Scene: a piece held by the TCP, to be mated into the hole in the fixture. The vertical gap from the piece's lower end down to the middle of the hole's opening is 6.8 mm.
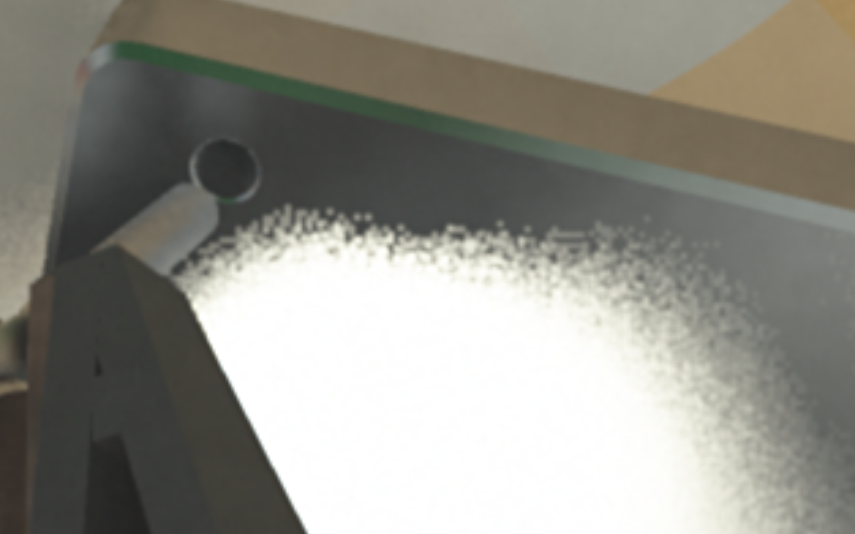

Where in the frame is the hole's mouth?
[225, 170]
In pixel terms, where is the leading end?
[193, 209]
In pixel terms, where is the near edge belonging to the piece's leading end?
[200, 189]
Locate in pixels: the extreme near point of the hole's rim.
[235, 142]
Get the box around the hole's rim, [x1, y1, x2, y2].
[193, 140, 257, 200]
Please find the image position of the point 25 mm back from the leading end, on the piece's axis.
[37, 338]
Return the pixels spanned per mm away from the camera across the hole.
12.2
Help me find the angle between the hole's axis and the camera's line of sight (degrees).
25°
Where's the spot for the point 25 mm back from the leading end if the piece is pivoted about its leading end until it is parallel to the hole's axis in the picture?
[125, 394]
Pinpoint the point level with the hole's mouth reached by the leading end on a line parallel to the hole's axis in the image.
[207, 170]
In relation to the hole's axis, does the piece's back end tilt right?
No
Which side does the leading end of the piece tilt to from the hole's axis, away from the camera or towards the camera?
Away
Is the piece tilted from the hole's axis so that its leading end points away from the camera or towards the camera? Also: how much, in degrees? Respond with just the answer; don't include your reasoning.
Away, 2°
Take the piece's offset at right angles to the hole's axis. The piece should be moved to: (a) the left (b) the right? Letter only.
b
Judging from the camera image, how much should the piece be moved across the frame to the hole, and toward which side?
1.2 mm toward the right
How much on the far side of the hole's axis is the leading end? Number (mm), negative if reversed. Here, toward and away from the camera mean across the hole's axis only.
+0.5
